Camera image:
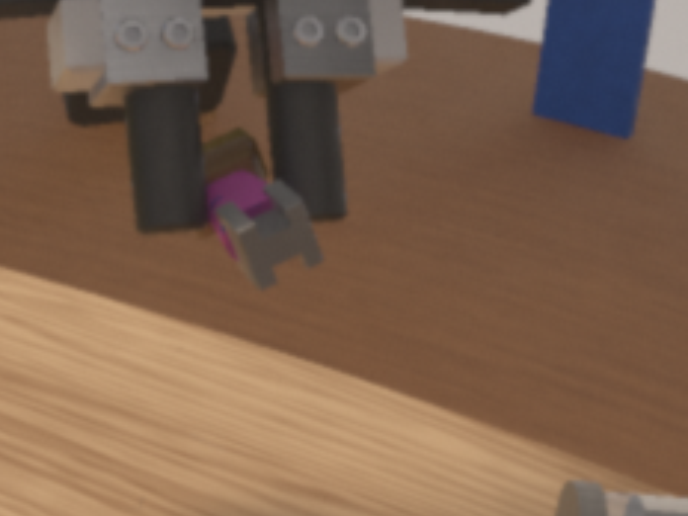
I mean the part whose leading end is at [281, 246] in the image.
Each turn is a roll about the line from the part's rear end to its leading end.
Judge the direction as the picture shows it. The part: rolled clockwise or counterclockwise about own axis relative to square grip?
Counterclockwise
